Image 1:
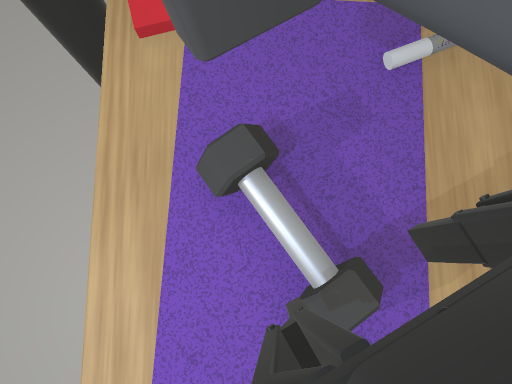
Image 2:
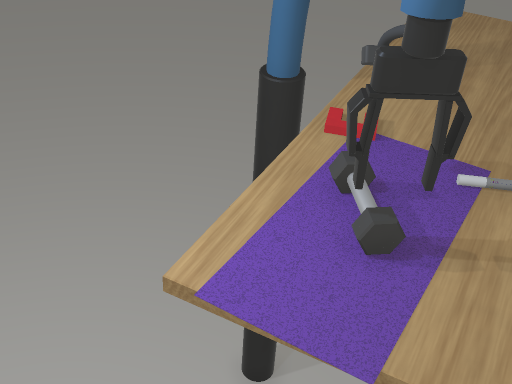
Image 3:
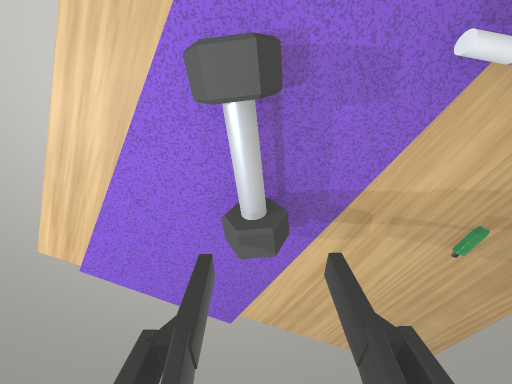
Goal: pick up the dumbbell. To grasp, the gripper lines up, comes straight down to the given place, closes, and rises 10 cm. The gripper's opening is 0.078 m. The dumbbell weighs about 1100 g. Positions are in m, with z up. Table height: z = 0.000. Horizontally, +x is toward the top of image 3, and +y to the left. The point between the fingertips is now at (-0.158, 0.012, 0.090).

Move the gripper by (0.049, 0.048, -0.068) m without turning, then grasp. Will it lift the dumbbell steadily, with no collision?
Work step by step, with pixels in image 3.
Open fingertips: (165, 163) and (255, 162)
Their height above the table: 0.022 m
Way in: a finger hits the dumbbell at (256, 181).
Answer: No
